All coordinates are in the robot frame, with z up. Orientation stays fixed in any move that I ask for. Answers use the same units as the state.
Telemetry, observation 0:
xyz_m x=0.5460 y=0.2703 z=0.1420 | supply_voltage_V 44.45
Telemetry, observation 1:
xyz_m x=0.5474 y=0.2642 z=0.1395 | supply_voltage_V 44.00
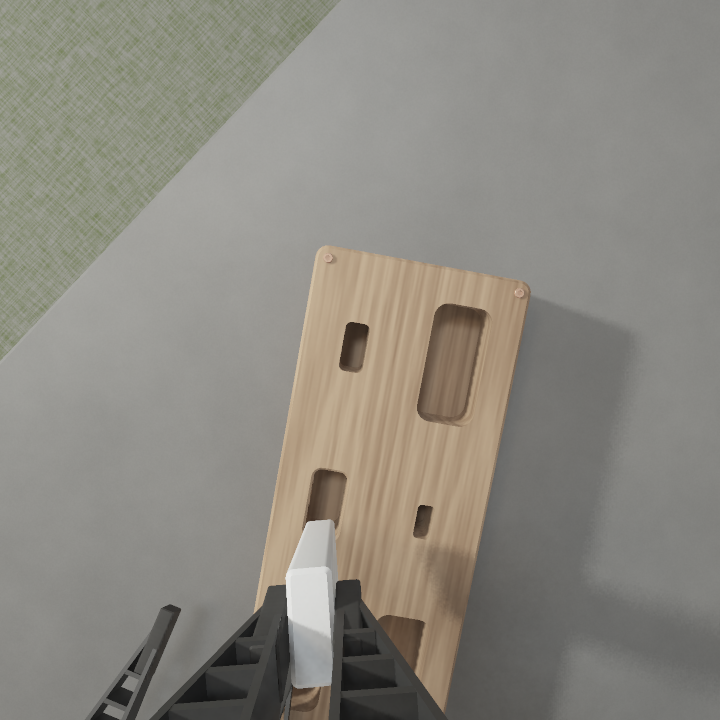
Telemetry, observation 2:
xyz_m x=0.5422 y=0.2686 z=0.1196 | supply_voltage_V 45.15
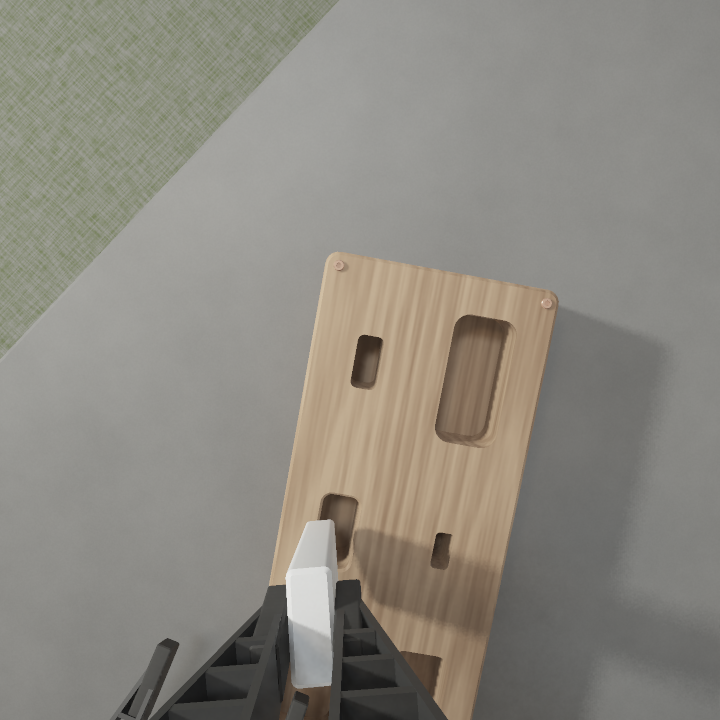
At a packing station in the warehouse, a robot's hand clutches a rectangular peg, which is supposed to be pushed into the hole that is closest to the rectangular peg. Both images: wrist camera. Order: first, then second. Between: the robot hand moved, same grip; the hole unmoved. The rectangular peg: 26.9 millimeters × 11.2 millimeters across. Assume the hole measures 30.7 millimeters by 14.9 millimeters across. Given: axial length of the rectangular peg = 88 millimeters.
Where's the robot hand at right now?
x=0.5422 y=0.2686 z=0.1196
